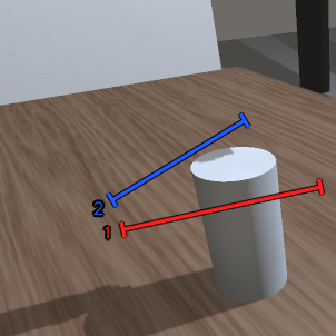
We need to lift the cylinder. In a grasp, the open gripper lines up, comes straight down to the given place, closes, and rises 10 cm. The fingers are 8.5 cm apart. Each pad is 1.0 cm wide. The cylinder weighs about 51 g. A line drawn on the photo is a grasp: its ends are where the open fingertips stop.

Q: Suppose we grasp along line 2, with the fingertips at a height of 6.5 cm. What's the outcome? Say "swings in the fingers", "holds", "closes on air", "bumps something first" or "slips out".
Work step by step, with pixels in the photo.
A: Open fingertips: (112, 200) and (244, 120)
Way in: clear.
Between the pads: nothing. They close 0.3 cm short of it.
Answer: closes on air
